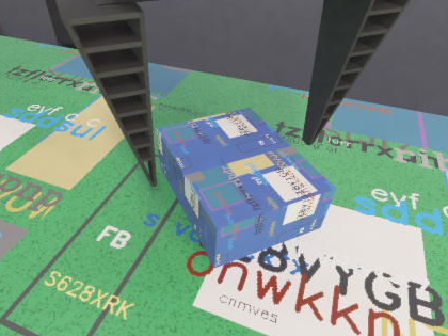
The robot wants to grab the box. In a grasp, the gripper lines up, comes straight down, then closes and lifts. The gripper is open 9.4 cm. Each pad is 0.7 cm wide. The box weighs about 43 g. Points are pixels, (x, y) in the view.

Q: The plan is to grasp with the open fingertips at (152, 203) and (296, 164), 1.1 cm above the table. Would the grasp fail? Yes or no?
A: No
